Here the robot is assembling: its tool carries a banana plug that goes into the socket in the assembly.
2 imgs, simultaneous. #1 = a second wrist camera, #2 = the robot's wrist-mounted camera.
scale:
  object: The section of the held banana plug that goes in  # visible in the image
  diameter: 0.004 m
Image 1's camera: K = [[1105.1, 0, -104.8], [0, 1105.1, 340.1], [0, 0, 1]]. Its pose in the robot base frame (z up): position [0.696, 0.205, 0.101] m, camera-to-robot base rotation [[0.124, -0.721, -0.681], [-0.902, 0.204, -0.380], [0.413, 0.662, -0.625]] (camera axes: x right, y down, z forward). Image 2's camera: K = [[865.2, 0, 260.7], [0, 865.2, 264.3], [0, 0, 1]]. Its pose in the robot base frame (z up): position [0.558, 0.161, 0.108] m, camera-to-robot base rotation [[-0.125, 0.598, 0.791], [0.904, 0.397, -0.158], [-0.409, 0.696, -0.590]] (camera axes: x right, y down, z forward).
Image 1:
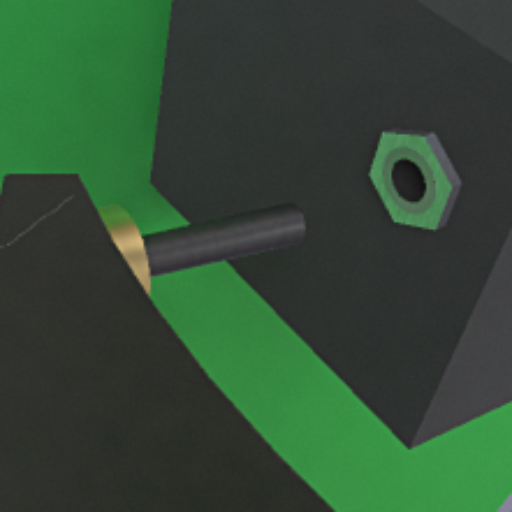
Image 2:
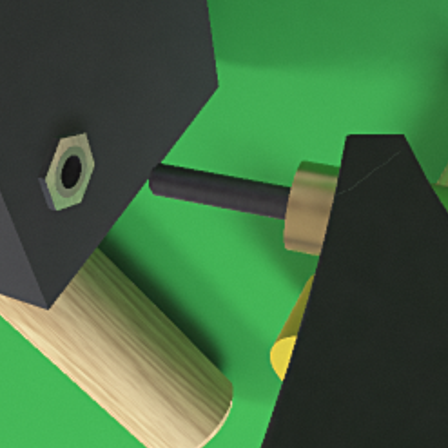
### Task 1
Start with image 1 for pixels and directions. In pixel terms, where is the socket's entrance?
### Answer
(408, 180)
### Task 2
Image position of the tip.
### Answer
(298, 222)
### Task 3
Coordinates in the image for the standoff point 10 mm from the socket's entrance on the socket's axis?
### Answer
(322, 215)
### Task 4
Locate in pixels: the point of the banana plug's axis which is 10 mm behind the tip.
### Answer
(202, 243)
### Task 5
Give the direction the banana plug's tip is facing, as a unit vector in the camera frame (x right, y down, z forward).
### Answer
[0.96, -0.22, 0.18]
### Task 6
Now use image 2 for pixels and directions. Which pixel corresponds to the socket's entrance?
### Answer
(71, 171)
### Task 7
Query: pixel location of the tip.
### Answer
(152, 178)
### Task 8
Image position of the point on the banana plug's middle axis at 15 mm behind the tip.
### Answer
(271, 200)
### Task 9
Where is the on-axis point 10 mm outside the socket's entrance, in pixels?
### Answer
(139, 189)
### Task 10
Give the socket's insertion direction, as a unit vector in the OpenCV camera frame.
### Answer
[-0.91, -0.26, 0.33]
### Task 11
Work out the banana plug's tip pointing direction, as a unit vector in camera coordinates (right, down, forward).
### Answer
[-0.96, -0.20, 0.20]
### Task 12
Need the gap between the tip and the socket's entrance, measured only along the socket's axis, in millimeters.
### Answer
11
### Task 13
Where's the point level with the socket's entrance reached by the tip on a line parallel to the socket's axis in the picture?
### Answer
(74, 158)
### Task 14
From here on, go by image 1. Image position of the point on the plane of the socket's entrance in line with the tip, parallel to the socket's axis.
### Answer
(396, 182)
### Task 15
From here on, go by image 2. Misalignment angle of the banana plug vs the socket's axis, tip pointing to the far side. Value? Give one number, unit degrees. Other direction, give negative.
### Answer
-8
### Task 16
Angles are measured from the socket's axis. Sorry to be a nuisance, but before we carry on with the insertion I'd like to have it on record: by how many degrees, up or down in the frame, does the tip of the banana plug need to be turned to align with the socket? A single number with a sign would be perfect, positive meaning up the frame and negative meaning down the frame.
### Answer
+4°
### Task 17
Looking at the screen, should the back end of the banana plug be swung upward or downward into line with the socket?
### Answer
downward
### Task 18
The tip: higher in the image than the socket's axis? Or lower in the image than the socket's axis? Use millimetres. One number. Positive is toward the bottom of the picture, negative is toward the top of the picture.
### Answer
-2
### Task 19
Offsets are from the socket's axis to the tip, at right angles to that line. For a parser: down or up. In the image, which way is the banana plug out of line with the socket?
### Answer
up
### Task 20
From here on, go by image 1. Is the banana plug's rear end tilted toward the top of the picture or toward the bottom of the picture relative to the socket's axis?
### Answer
up
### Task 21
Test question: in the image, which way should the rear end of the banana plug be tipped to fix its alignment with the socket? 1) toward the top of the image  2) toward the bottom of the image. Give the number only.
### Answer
2
